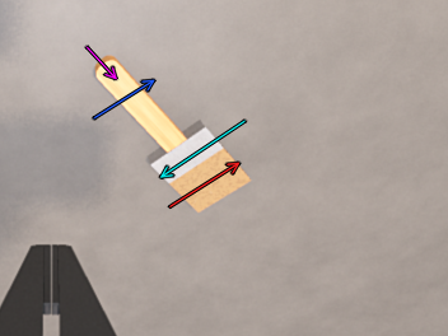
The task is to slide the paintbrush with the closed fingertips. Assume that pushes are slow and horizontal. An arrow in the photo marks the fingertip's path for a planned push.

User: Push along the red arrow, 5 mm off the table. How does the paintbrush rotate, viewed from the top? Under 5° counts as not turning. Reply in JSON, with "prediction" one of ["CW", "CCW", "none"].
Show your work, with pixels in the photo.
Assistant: The push goes from (169, 206) to (238, 163).
In the photo, it goes mostly right.
The center of mass is at (179, 146).
The push's line passes below the center of mass.
Pushing right, below the center of mass, turns it counterclockwise.
Answer: {"prediction": "CCW"}
